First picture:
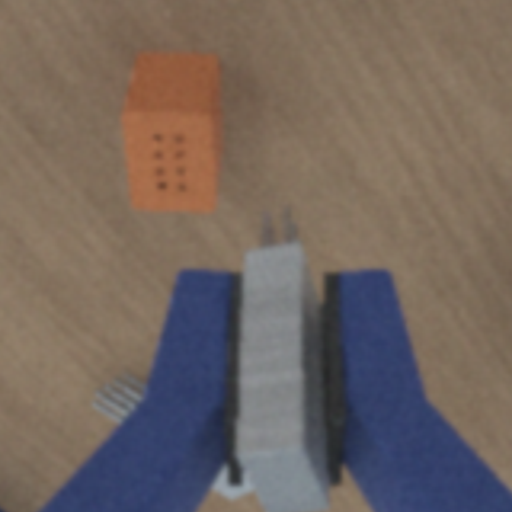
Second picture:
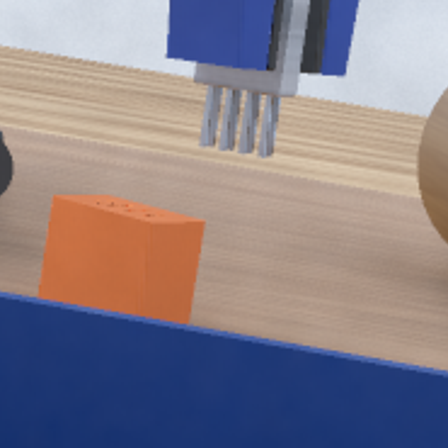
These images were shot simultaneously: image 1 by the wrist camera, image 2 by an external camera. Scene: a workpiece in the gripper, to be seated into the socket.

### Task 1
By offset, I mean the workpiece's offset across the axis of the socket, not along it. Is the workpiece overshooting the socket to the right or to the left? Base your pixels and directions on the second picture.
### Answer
right
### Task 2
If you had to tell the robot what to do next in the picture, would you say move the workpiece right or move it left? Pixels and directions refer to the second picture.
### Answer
I'd say move it left.
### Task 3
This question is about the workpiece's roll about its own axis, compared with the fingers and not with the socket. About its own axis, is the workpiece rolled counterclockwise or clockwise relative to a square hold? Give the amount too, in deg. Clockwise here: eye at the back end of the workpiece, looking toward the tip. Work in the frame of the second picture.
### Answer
14° counterclockwise
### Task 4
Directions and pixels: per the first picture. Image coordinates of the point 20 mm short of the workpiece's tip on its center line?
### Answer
[284, 364]
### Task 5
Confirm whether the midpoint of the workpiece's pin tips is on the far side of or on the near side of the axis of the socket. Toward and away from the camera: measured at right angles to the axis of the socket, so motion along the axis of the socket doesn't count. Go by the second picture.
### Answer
Far side
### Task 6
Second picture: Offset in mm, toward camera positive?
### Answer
-9.0 mm
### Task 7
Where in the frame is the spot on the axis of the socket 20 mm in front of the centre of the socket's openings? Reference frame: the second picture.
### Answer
[155, 40]
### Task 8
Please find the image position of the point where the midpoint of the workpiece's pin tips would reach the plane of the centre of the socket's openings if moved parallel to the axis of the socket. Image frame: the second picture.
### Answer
[225, 213]
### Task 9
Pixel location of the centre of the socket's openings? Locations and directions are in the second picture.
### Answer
[129, 208]
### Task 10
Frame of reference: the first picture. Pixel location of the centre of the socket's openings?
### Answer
[170, 163]
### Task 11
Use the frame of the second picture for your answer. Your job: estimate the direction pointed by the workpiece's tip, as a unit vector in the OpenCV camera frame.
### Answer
[-0.14, 0.98, 0.14]
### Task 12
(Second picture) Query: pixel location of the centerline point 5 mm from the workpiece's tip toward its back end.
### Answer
[241, 110]
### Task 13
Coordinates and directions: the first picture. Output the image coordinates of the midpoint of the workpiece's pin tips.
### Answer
[285, 234]
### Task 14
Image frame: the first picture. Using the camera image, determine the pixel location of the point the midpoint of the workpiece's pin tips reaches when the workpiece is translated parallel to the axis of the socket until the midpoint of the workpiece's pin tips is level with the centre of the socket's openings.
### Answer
[286, 191]
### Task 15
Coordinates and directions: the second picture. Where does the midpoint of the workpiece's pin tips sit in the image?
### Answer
[235, 151]
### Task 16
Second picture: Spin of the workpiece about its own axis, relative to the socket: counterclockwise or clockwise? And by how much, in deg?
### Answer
15° counterclockwise
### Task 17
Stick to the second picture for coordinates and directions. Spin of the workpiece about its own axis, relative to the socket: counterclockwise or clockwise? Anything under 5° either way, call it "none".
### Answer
Counterclockwise
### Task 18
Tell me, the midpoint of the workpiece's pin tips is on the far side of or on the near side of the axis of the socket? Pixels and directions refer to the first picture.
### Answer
Far side
